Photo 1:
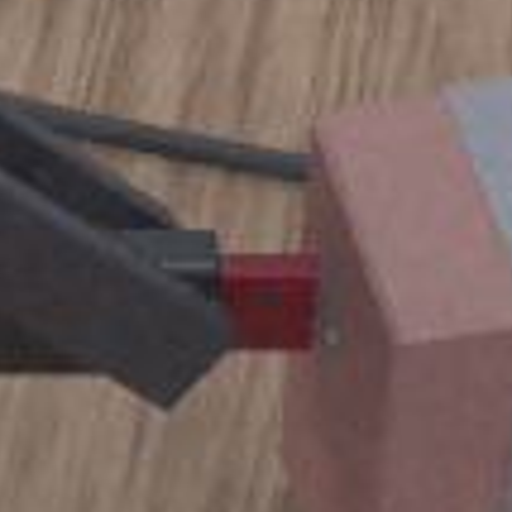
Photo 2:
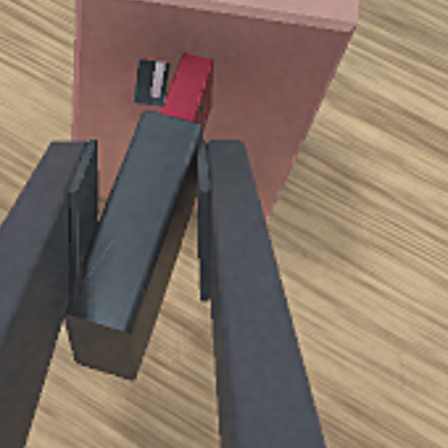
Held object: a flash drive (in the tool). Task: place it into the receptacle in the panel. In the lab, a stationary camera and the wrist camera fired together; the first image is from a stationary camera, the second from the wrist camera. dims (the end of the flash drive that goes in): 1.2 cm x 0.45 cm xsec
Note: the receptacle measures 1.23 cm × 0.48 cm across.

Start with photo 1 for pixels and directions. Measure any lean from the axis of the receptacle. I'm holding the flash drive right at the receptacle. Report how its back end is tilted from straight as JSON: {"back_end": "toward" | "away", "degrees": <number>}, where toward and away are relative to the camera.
{"back_end": "away", "degrees": 7}
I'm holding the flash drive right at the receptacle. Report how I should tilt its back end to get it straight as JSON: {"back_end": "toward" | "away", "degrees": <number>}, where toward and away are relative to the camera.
{"back_end": "toward", "degrees": 7}
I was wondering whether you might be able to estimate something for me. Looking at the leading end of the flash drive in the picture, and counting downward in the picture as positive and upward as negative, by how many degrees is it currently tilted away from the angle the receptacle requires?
+9°
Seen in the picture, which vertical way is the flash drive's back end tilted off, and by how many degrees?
Up, 9°
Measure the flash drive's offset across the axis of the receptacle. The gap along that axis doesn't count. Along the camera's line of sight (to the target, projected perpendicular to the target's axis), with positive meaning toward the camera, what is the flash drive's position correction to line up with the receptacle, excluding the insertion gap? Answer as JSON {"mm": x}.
{"mm": -10}
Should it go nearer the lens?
No
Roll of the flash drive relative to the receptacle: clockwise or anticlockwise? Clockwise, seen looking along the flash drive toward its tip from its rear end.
anticlockwise
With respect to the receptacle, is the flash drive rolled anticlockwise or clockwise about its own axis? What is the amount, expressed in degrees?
anticlockwise, 7°
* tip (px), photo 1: (313, 303)
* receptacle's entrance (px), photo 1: (322, 305)
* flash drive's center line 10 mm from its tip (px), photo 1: (230, 303)
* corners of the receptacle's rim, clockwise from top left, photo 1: (321, 256), (331, 284), (323, 352), (313, 325)
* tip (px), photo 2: (198, 80)
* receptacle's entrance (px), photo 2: (151, 83)
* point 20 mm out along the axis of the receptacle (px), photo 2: (134, 201)
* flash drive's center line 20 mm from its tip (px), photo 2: (155, 198)
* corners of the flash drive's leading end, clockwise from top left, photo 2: (183, 51), (214, 58), (211, 108), (182, 101)
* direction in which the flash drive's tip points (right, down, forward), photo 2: [0.29, -0.77, 0.57]
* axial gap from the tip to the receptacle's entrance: 3 mm
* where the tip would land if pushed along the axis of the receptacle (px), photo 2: (200, 60)
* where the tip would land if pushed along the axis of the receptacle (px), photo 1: (341, 298)
